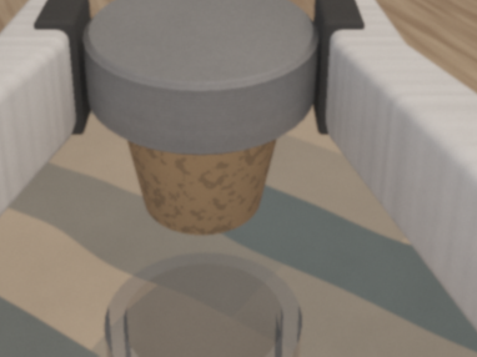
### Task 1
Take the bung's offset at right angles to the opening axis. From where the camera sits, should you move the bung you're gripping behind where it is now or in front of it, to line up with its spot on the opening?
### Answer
In front
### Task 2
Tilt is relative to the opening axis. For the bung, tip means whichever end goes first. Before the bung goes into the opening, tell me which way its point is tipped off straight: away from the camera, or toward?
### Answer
Away
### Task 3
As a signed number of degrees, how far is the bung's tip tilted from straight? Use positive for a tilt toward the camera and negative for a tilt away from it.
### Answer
-3°
